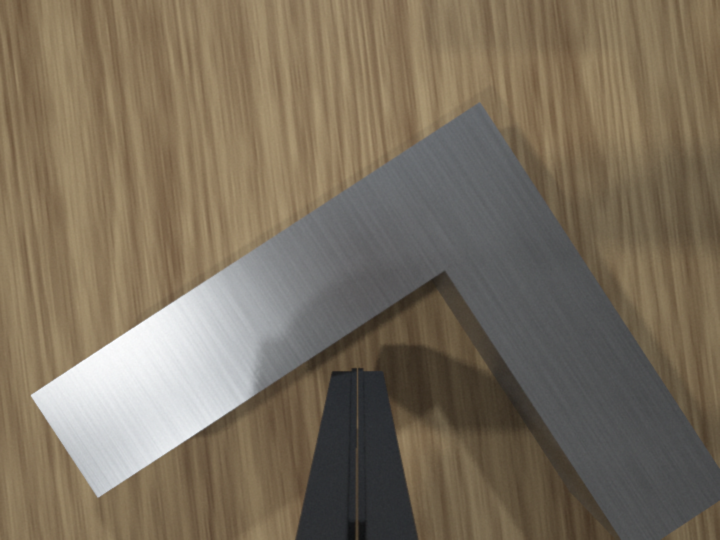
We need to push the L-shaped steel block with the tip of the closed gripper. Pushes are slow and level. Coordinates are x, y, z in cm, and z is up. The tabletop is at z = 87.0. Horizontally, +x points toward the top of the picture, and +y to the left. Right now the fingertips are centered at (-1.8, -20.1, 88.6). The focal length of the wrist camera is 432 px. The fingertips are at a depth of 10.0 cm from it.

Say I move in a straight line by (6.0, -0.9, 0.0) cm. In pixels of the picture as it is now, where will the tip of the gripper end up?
(395, 128)

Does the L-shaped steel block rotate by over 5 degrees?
Yes.

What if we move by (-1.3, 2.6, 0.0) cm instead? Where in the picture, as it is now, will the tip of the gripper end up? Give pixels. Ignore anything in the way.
(246, 442)

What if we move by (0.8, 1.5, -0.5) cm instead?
(294, 348)

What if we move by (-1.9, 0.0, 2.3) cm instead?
(357, 528)

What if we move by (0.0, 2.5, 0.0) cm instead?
(247, 386)
